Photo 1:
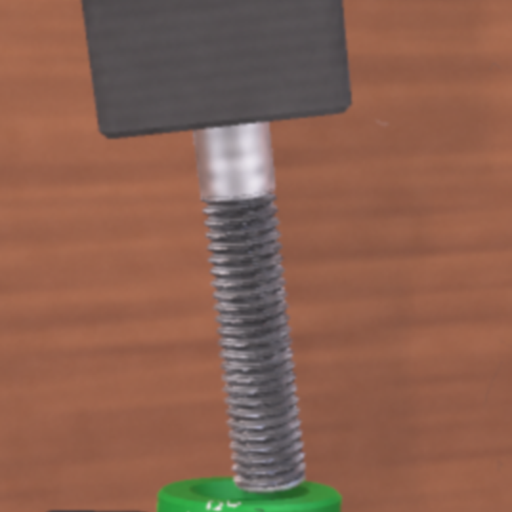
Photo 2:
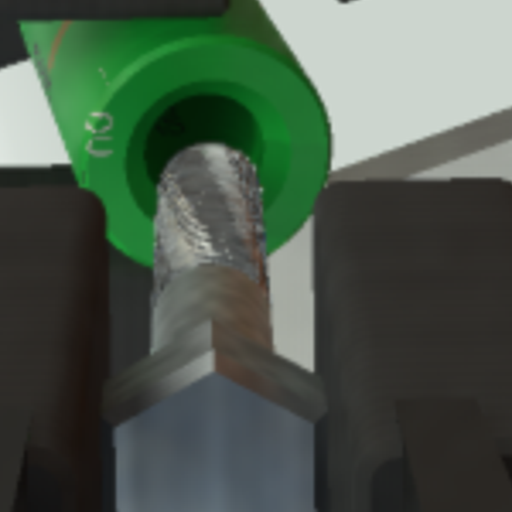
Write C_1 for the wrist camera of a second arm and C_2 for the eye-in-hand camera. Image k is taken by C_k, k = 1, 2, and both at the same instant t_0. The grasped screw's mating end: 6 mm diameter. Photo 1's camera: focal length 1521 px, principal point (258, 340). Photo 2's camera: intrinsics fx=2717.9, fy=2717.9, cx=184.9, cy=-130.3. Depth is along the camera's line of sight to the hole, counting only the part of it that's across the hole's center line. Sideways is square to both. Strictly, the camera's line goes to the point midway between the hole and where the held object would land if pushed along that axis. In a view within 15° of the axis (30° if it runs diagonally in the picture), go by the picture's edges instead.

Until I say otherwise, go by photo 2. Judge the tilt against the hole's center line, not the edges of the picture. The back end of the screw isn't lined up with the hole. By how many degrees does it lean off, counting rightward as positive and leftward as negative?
-6°

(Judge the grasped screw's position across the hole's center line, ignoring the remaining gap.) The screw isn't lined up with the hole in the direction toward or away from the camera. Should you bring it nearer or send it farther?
Nearer

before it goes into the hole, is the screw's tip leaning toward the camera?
no

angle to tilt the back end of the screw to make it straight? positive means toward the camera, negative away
-11°

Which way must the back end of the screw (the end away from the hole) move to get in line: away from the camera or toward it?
Away from the camera

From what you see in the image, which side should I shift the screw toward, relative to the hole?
The right

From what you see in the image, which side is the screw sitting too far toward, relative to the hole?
The left

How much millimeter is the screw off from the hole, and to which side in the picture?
0.8 mm to the left
